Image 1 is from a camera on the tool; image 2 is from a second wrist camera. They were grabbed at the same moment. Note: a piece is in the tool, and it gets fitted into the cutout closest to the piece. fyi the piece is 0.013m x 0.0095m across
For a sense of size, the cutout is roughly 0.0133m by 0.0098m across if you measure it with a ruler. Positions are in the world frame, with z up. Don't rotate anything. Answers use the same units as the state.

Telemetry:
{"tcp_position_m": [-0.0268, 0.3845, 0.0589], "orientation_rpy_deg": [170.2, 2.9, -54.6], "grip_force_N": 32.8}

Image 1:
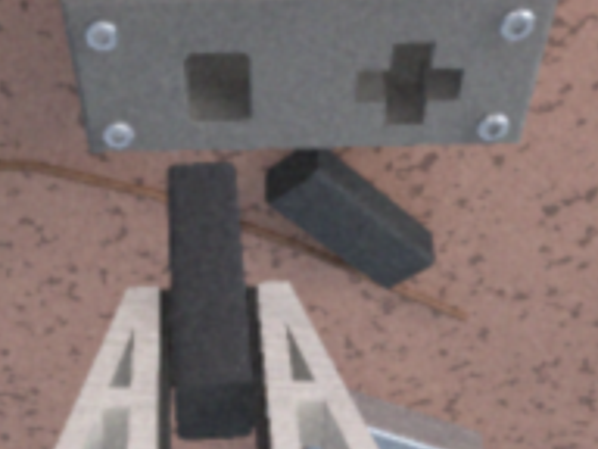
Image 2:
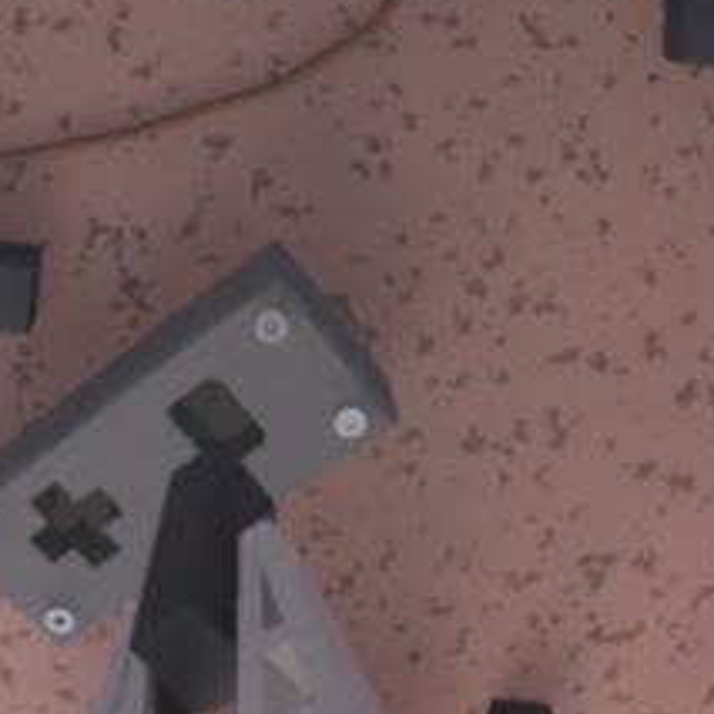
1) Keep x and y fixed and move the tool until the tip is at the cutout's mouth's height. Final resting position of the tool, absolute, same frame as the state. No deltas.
[-0.0268, 0.3845, 0.0365]
